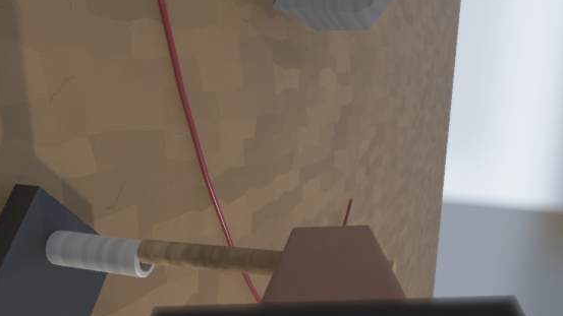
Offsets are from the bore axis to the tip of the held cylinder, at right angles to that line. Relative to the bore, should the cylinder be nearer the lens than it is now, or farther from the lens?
Farther
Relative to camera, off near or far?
Near
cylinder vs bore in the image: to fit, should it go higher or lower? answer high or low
low
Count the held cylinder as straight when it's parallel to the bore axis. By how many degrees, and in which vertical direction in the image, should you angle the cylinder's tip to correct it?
2.0° up
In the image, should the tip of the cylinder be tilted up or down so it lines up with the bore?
up
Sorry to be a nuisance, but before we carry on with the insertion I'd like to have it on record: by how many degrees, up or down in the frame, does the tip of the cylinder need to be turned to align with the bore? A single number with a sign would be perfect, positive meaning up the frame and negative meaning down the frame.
+2.0°
